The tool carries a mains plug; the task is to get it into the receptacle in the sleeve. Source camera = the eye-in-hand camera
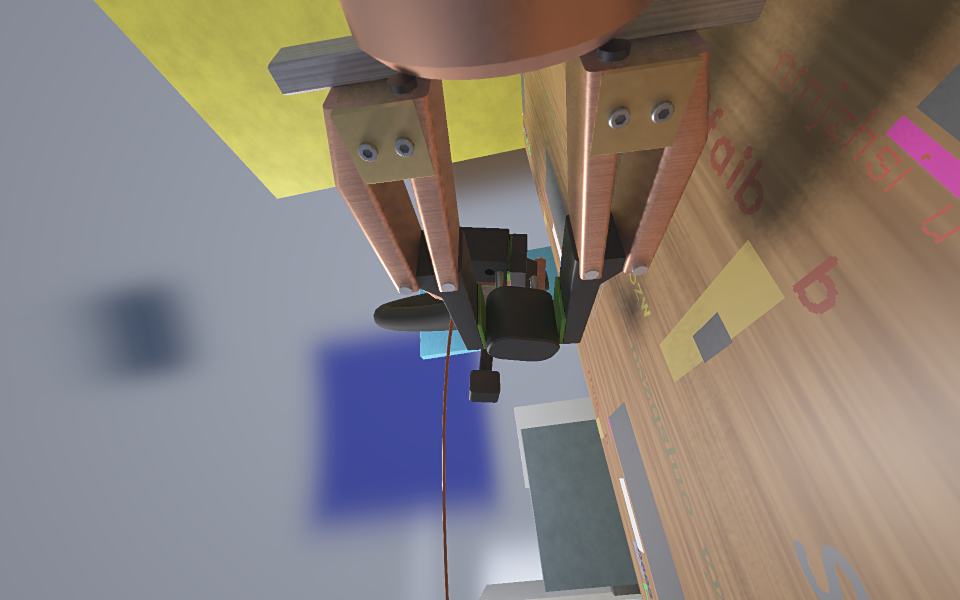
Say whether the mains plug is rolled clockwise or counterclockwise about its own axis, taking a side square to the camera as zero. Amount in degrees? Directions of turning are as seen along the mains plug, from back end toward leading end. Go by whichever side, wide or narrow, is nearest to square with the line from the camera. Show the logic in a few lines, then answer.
Across its leading end, its midline runs from (495, 272) to (537, 277)
Square to the camera, that would run from (494, 277) to (538, 273)
So it's rolled about 20° clockwise
So: Clockwise, 20°
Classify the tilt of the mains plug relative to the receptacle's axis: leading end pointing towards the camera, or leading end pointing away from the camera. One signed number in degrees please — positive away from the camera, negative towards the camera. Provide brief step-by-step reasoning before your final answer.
Leading end at (516, 275)
30 mm back along its center line: (520, 324)
If it were straight, that would be at (514, 324)
The difference has a component of 0.5 px towards the camera
At about 1.02 px/mm, that's 0.5 / 1.02 = 0.5 mm
Its back end leans asin(0.5 / 30) = 1° that way, so its leading end points away from the camera
So: +1
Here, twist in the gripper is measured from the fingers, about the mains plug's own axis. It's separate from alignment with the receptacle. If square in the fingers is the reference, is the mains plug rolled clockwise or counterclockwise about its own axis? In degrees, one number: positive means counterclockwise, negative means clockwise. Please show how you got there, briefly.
Across its leading end, its midline runs from (495, 272) to (537, 277)
Square in the fingers, that would run from (494, 277) to (538, 273)
So it's rolled about 20° clockwise
So: -20
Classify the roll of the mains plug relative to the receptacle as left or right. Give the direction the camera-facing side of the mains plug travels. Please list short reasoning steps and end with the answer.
Across its leading end, its midline runs from (495, 272) to (537, 277)
Matched to the receptacle, that would run from (494, 276) to (538, 274)
So it's rolled about 15° right
So: Right
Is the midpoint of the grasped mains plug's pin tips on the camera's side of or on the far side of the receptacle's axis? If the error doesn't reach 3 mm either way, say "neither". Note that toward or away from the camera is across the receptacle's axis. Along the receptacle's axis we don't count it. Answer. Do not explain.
neither
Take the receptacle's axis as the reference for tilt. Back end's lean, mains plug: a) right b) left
a
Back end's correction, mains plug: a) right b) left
b
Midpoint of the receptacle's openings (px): (472, 271)
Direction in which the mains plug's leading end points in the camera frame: [-0.01, -0.83, 0.55]
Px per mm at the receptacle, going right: 1.8
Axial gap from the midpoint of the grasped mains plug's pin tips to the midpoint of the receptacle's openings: 1.3 mm
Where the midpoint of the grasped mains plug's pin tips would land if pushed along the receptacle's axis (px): (516, 273)
